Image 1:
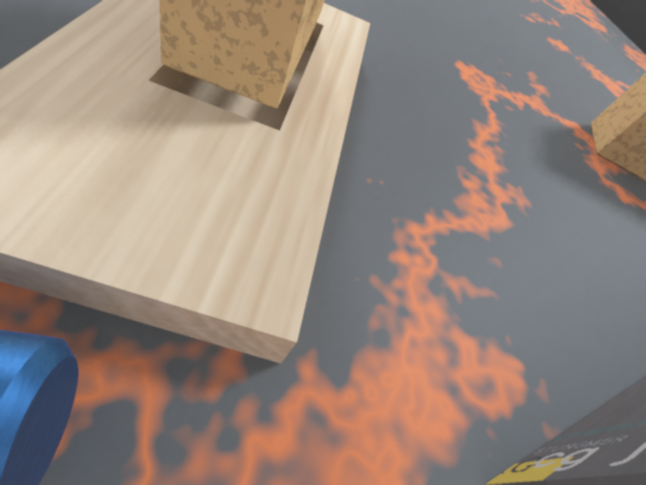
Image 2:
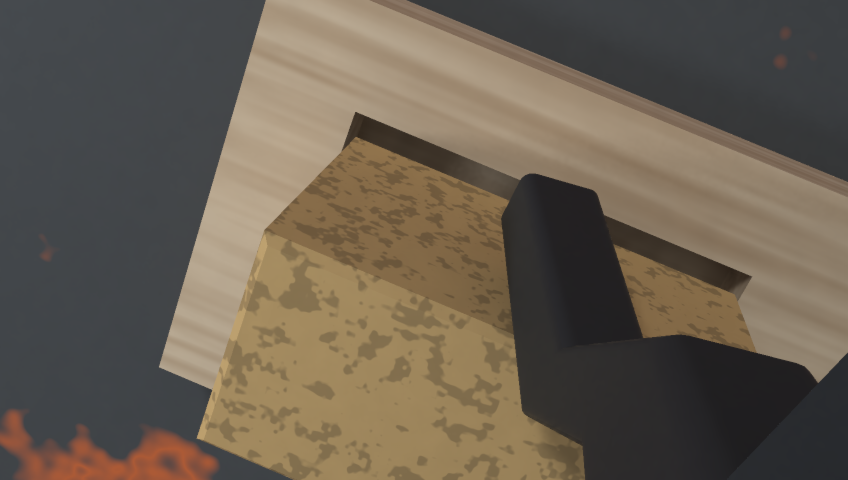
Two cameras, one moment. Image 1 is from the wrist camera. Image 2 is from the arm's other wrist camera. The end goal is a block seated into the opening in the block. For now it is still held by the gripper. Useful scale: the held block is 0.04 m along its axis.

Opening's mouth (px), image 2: [510, 285]
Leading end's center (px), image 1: [255, 36]
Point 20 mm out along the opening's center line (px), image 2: [498, 347]
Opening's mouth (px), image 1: [253, 47]
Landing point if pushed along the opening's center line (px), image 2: [509, 285]
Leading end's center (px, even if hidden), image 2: [507, 293]
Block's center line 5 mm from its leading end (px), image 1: [258, 18]

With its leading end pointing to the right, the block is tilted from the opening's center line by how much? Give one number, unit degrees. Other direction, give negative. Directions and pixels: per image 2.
0.0
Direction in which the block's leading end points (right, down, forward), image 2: [0.17, -0.35, 0.92]
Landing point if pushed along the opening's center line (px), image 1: [253, 47]
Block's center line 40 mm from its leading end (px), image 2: [476, 448]

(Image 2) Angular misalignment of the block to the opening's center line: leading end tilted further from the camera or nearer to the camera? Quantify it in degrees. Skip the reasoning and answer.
Further, 0.1°
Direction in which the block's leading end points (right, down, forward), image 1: [-0.31, 0.57, 0.76]
